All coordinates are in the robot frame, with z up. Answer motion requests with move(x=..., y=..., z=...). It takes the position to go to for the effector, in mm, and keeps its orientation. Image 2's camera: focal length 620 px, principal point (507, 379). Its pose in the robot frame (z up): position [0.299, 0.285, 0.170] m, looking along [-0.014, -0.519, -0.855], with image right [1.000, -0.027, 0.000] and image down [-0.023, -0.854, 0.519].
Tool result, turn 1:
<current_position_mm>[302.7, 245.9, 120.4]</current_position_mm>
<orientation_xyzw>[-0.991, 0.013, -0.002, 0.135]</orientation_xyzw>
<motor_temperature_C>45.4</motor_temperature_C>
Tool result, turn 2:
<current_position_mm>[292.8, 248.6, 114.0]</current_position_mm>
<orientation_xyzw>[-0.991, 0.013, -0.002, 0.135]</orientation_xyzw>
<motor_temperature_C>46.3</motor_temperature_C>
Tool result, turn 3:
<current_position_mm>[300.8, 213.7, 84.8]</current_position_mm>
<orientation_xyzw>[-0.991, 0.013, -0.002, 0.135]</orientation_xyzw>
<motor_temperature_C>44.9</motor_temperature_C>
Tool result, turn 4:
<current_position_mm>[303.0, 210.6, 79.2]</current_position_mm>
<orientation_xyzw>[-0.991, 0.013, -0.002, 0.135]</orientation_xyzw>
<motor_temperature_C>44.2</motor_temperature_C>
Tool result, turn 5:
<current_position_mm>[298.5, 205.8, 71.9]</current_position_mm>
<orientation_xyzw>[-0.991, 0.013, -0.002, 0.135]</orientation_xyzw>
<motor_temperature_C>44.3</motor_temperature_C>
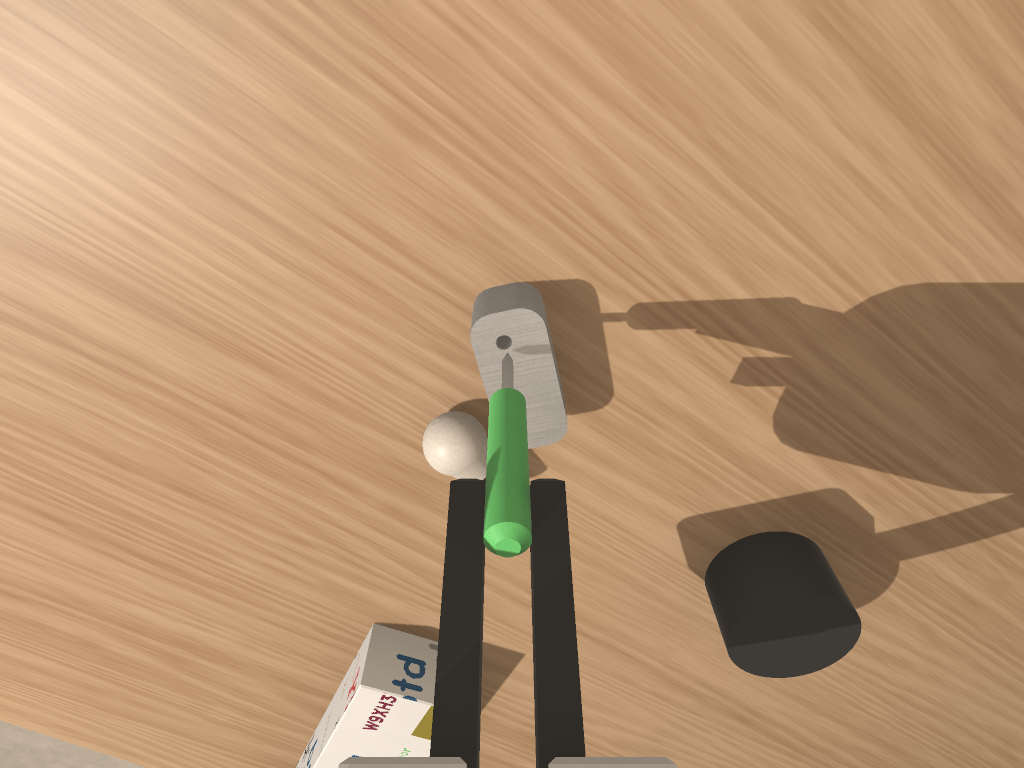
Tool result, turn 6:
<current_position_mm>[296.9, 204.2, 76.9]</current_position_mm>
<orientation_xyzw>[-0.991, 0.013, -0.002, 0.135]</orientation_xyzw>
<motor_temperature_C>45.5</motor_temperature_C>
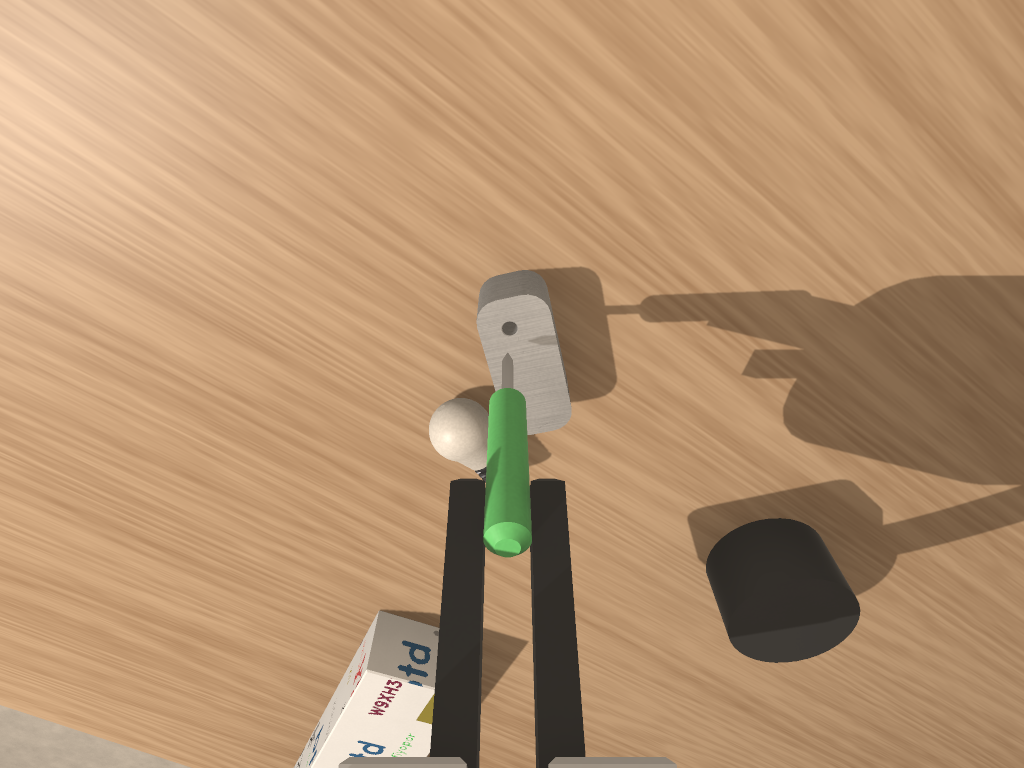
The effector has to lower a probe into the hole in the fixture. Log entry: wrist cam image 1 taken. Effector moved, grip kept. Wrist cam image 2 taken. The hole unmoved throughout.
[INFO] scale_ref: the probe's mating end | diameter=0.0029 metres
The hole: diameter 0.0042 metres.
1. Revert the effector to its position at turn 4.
move(x=303.0, y=210.6, z=79.2)
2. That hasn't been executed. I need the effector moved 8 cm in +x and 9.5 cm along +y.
move(x=376.9, y=299.2, z=76.9)
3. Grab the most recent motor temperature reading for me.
45.5 C
